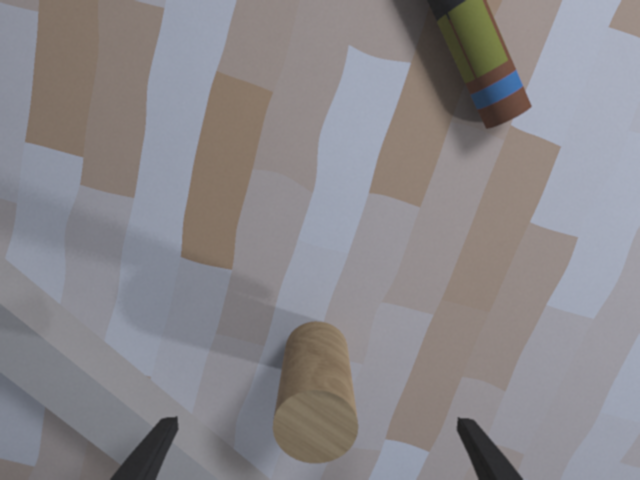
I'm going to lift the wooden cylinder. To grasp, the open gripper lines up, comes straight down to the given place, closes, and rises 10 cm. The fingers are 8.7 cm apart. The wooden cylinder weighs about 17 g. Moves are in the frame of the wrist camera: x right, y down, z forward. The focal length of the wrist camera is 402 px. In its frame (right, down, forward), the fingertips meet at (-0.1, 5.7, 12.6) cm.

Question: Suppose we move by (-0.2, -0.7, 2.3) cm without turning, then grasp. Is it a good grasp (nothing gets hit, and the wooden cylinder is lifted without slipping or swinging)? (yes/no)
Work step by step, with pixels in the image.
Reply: Open fingertips: (195, 374) and (431, 375)
Their height above the table: 2.6 cm
Way in: clear.
The fingers overlap it by 2.3 cm from their tips.
Width at the pads: 2.6 cm
Once gripped, the pads press on it about 10° from head-on.
Weight: about 17 g
Center of mass: (316, 382), 0.4 cm horizontally from the middle of where it's gripped
The pads can hold that.
Answer: yes

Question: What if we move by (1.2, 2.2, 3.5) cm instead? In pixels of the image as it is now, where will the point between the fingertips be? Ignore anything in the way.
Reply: (349, 437)

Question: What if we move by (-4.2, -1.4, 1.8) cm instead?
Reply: (199, 361)

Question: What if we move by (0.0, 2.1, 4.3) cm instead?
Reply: (318, 425)

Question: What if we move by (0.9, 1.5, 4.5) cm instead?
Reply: (339, 409)
